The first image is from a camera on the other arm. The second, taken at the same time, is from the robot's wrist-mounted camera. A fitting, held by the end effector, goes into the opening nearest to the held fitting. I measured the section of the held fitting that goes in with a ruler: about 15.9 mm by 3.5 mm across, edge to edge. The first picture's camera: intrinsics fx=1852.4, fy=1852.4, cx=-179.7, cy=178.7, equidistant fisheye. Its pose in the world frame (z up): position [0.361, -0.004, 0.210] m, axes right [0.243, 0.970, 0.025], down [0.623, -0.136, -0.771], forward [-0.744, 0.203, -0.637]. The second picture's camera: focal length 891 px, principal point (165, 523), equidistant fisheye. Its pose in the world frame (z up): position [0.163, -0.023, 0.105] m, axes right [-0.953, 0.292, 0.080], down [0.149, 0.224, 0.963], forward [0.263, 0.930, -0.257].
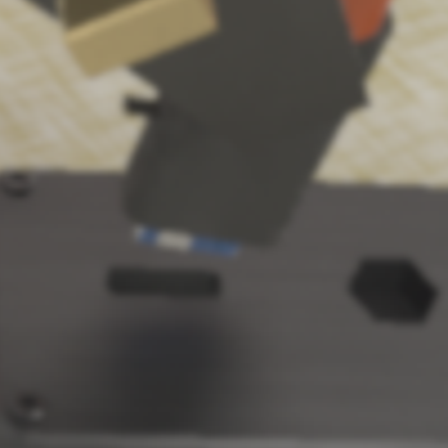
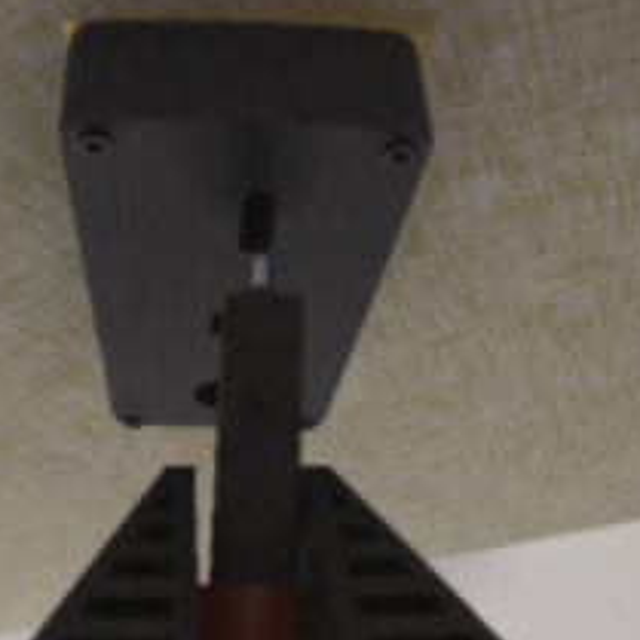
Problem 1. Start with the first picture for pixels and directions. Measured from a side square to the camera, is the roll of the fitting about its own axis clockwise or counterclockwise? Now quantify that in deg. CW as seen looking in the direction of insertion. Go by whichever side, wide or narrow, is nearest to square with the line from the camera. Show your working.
Across its tip, its midline runs from (136, 232) to (232, 247)
Square to the camera, that would run from (139, 216) to (230, 262)
So it's rolled about 25° counterclockwise
Final answer: counterclockwise, 25°
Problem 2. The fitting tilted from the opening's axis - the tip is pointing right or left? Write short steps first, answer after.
Tip at (184, 239)
10 mm back along its center line: (207, 195)
If it were straight, that would be at (196, 192)
The difference has a component of 11.4 px right
At about 6.9 px/mm, that's 11.4 / 6.9 = 1.7 mm
Its back end leans asin(1.7 / 10) = 10° that way, so its tip points left
Final answer: left
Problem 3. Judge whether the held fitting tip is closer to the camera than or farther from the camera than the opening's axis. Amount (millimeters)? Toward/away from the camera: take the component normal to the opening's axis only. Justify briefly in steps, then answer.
The first picture: tip at (184, 239), opening at (163, 282)
The second picture: tip at (261, 275), opening at (257, 223)
Let g be the gap along the axis, d the offset away from the first picture's camera, and s the offset to the right in the first picture
s ≈ 1.6 mm
In the first picture it looks 6.8 mm out along the axis: 0.68 g + 0.73 d = 6.8
In the second picture it looks 0.4 mm across the axis (right is positive): 0.94 d - 0.35 s = 0.4
Solving: g = 8.9 mm, d = 1.0 mm
Final answer: farther, 1.0 mm
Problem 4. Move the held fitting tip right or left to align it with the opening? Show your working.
Tip at (184, 239), opening at (163, 282)
Gap along the axis ≈ 9.0 mm
Pushed straight in, it lands at (175, 280)
Its miss has a component of 10.6 px right
Scale that way ≈ 6.57 px/mm
Offset = 10.6 / 6.57 = 1.6 mm
Final answer: left
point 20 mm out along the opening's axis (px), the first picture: (185, 190)
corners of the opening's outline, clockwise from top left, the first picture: (103, 266), (220, 270), (224, 298), (106, 294)
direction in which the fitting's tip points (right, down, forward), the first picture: [-0.18, 0.66, 0.73]
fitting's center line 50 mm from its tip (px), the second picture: (249, 586)
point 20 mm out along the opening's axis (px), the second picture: (260, 330)
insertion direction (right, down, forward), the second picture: [0.02, -0.97, 0.26]
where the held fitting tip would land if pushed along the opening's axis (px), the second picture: (260, 229)
